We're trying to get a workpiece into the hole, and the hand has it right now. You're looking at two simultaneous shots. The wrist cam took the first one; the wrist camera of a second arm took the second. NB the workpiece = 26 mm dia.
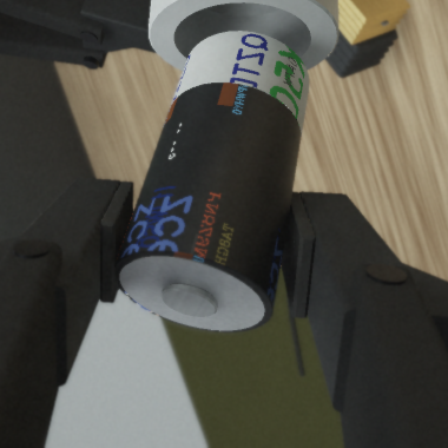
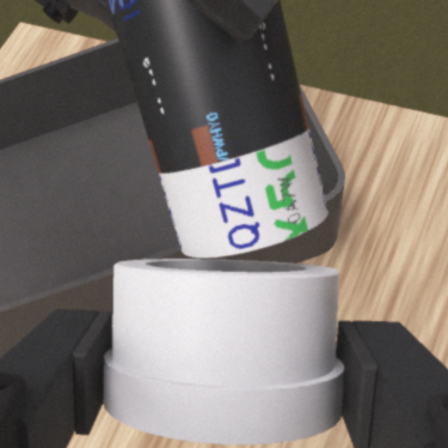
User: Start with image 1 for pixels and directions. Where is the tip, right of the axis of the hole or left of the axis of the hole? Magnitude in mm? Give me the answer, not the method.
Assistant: Right, 1.3 mm
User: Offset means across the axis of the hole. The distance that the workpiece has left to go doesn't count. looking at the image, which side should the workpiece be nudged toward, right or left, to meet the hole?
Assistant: left
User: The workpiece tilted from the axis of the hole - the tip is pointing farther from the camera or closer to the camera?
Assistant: Farther
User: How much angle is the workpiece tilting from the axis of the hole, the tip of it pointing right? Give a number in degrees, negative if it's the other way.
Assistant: +9
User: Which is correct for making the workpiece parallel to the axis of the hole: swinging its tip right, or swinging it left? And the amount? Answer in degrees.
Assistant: Left, 9°
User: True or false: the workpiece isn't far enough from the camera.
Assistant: False
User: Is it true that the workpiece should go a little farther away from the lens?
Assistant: No
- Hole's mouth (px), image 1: (241, 41)
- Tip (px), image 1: (246, 79)
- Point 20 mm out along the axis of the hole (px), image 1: (237, 133)
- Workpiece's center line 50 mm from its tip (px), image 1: (190, 296)
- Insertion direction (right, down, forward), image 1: [0.08, -0.94, 0.33]
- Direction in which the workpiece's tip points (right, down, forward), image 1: [0.26, -0.76, 0.59]
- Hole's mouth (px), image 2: (225, 265)
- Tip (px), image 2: (253, 232)
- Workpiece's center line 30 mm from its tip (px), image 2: (207, 56)
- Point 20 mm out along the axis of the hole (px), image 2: (228, 147)
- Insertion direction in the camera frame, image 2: [-0.02, 1.00, 0.09]
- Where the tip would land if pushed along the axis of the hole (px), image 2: (252, 265)
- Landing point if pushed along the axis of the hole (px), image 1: (246, 54)
